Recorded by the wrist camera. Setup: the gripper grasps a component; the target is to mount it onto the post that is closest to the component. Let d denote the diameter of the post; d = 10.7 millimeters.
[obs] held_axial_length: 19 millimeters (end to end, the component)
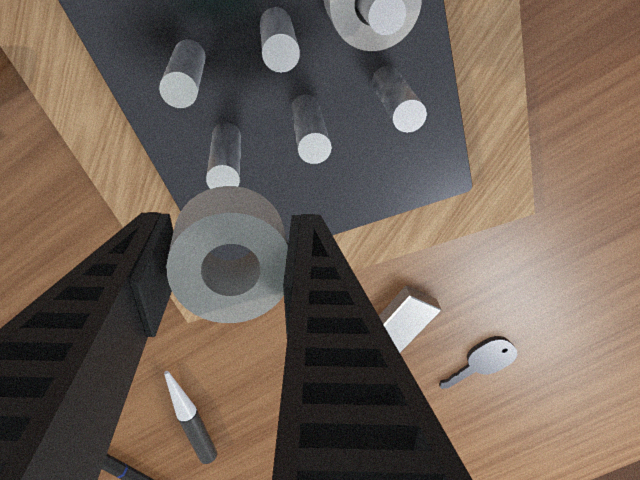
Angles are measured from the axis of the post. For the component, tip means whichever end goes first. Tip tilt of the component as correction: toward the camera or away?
As correction, the tip should be tilted 11° toward the camera.
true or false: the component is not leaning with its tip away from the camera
false
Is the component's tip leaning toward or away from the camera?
It's leaning away from the camera.
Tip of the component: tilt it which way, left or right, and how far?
2° to the right
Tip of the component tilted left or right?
Left
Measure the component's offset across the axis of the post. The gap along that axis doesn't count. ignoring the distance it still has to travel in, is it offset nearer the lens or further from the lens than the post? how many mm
nearer the lens, 5.0 mm
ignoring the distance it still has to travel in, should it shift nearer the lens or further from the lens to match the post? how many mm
further from the lens, 5.0 mm
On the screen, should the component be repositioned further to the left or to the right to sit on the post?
It should be repositioned further to the left.
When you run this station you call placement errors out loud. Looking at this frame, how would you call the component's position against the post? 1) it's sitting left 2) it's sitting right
2
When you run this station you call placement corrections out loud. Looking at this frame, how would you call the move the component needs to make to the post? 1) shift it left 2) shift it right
1
